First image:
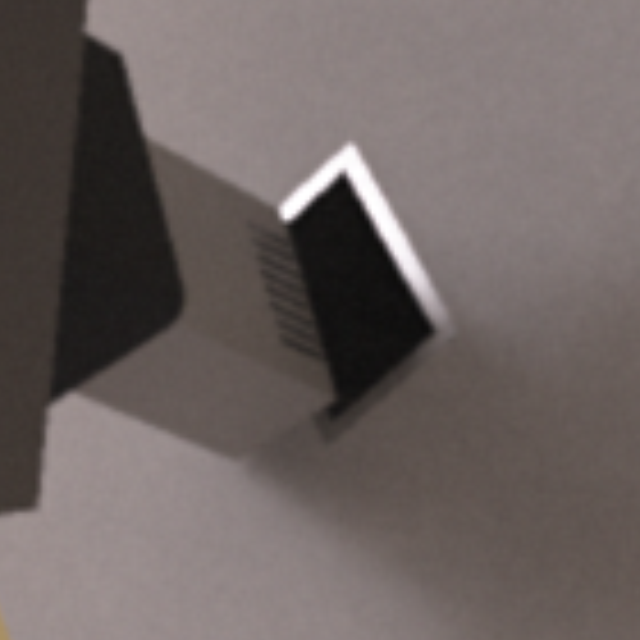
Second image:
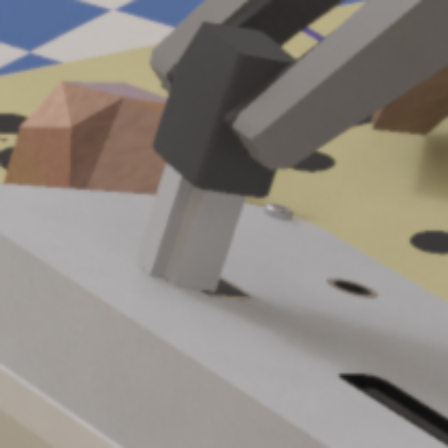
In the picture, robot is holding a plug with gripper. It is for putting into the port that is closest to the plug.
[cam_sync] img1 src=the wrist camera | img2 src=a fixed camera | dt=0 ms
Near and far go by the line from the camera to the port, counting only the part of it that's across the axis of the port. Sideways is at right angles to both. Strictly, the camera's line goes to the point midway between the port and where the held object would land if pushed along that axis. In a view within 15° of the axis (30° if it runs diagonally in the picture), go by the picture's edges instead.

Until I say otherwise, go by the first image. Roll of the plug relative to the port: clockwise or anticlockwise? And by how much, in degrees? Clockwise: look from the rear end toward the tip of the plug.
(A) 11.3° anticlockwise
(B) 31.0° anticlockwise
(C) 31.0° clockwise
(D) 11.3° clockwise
D
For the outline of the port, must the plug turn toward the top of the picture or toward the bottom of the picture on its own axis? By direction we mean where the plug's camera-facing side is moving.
up
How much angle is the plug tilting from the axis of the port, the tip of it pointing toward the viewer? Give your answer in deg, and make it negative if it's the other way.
-1.8
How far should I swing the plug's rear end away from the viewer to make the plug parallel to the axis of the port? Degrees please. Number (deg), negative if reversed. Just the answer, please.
+1.8
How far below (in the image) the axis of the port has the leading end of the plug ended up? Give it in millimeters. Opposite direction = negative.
+4
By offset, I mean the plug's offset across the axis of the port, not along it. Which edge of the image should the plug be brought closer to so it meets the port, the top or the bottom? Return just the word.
top
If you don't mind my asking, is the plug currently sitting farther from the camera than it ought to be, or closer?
farther
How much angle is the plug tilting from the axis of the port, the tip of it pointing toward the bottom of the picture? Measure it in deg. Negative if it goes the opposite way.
-1.2
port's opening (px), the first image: [339, 293]
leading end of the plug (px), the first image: [261, 336]
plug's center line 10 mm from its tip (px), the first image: [135, 275]
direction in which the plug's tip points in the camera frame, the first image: [0.64, 0.27, 0.72]
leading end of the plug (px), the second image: [176, 273]
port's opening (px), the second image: [206, 280]
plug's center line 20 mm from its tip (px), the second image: [219, 140]
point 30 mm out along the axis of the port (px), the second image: [266, 78]
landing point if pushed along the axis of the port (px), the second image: [175, 276]
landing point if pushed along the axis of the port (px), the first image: [266, 338]
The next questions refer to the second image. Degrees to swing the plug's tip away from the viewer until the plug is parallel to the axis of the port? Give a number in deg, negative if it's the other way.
-1.8
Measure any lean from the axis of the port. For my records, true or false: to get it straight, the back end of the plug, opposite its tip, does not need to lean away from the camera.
False
